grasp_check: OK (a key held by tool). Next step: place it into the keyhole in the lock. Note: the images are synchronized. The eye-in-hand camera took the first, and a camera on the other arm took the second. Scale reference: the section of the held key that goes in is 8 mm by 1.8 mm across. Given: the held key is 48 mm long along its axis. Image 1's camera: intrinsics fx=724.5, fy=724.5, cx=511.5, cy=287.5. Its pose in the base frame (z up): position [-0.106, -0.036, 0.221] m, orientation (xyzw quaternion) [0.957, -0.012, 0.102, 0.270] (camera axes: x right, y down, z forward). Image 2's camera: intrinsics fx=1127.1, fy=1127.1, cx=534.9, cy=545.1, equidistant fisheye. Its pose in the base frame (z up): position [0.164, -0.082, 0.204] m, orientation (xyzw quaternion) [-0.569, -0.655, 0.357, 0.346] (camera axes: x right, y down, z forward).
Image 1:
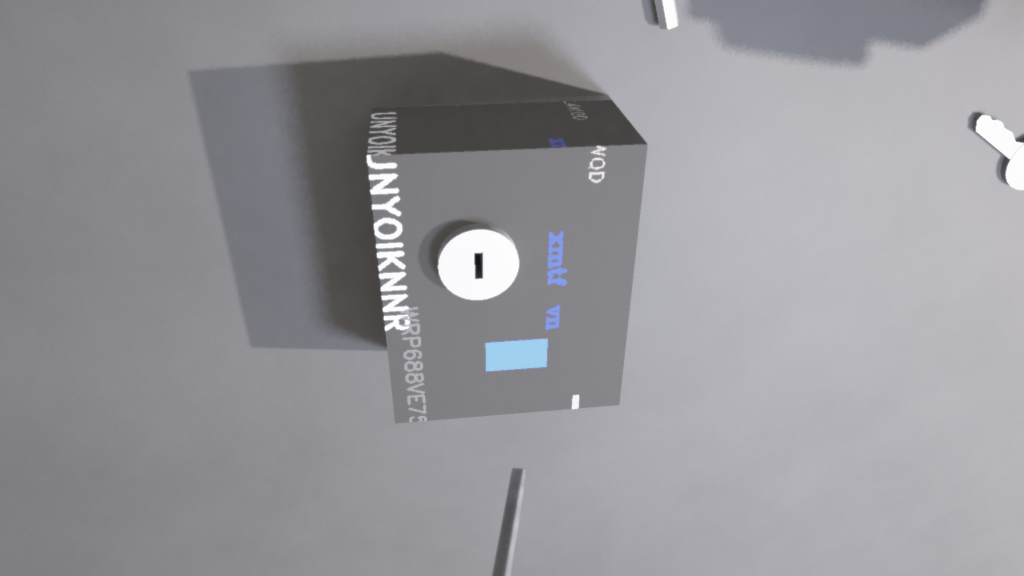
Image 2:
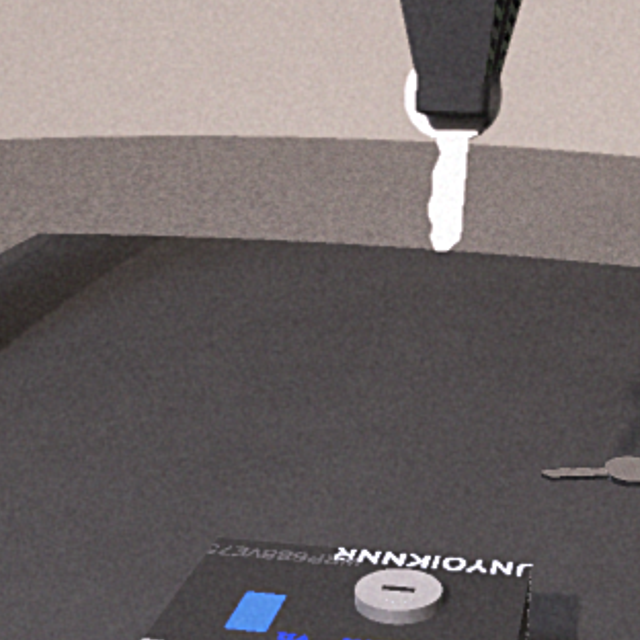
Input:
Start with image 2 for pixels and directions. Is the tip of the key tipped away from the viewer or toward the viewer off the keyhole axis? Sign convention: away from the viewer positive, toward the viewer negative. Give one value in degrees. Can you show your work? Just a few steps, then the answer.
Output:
If it were straight, the key would be seen about 79° from end-on
It's seen about 94° from end-on
Its tail end leans 94 - 79 = 15° away from the viewer, so its tip points toward the viewer
So: -15
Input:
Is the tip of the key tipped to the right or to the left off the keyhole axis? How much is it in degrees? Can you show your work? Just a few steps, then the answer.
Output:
Tip at [441, 250]
20 mm back along its center line: [448, 165]
If it were straight, that would be at [444, 164]
The difference has a component of 4.2 px to the right
At about 4.4 px/mm, that's 4.2 / 4.4 = 1.0 mm
Its tail end leans asin(1.0 / 20) = 3° that way, so its tip points to the left
So: left, 3°
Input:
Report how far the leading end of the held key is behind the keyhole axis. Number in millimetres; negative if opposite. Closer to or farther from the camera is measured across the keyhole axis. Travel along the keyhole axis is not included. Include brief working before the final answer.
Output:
Image 2: tip at [441, 250], keyhole at [398, 588]
Image 1: tip at [519, 473], keyhole at [478, 265]
Let g be the gap along the axis, d the offset away from image 2's camera, and s the offset to the right in image 2
s ≈ 9.4 mm
In image 2 it looks 77.3 mm out along the axis: 0.88 g + 0.48 d - 0.01 s = 77.3
In image 1 it looks 0.6 mm across the axis (right is positive): -1.0 d - 0.04 s = 0.6
Solving: g = 88.5 mm, d = -1.0 mm
So: -1.0
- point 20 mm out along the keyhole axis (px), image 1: [485, 304]
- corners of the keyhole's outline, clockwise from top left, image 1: [473, 252], [483, 252], [483, 278], [474, 279]
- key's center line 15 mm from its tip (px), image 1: [507, 544]
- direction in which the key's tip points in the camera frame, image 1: [0.14, -0.52, 0.85]
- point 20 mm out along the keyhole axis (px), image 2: [398, 518]
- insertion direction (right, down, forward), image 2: [-0.05, 0.90, 0.44]
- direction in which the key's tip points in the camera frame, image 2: [-0.07, 0.98, 0.19]
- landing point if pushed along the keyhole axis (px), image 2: [434, 590]
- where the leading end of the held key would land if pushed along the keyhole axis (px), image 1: [475, 236]
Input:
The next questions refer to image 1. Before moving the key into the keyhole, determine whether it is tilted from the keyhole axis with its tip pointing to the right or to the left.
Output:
right
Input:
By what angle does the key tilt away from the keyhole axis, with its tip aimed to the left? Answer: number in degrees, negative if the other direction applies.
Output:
-15
